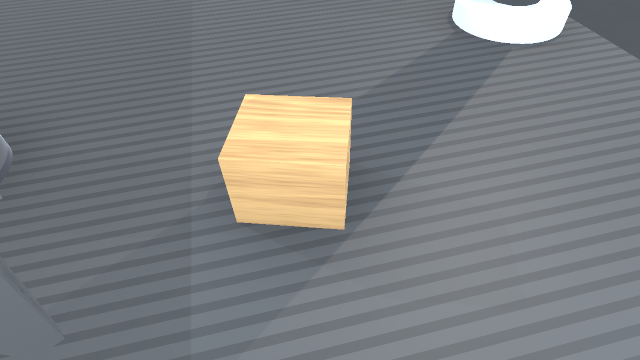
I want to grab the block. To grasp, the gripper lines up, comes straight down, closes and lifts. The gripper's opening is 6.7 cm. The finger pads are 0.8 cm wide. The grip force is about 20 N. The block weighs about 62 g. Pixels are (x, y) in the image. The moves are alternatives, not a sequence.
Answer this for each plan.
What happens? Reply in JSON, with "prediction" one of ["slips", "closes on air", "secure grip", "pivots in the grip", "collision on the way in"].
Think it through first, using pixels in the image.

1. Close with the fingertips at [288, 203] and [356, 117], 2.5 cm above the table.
Way in: clear.
The fingers overlap it by 1.7 cm from their tips.
Width at the pads: 5.3 cm
Once gripped, the pads press on it about 10° from head-on.
Weight: about 62 g
Center of mass: [294, 160], 1.6 cm horizontally from the middle of where it's gripped
The pads can hold that.
Answer: {"prediction": "secure grip"}

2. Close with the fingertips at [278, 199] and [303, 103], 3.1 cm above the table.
Way in: clear.
The fingers overlap it by 1.1 cm from their tips.
Width at the pads: 4.6 cm
Once gripped, the pads press on it head-on.
Weight: about 62 g
Center of mass: [294, 160], 0.0 cm horizontally from the middle of where it's gripped
The pads can hold that.
Answer: {"prediction": "secure grip"}
